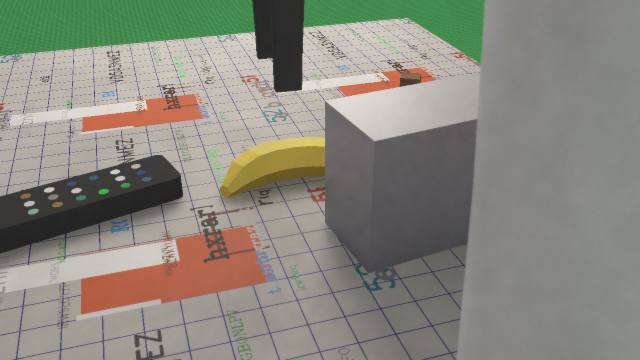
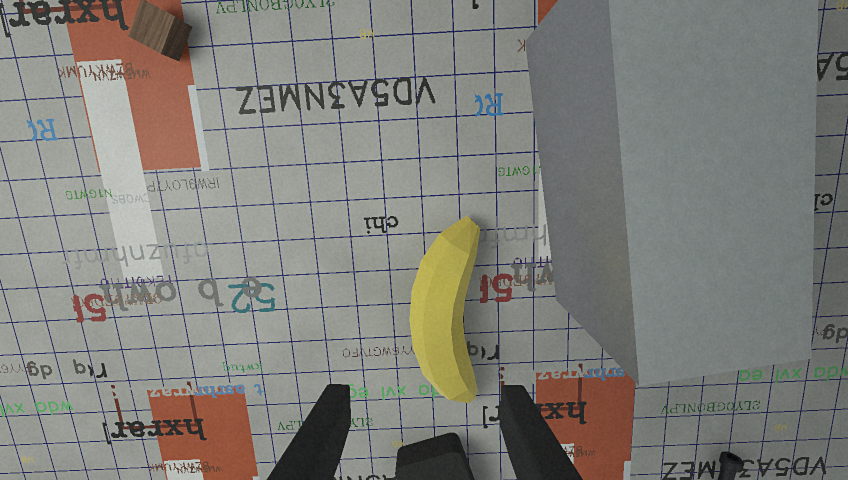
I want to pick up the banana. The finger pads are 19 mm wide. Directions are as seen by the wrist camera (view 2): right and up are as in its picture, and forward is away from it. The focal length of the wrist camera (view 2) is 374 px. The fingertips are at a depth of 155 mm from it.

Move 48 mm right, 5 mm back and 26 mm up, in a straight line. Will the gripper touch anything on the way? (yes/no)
yes
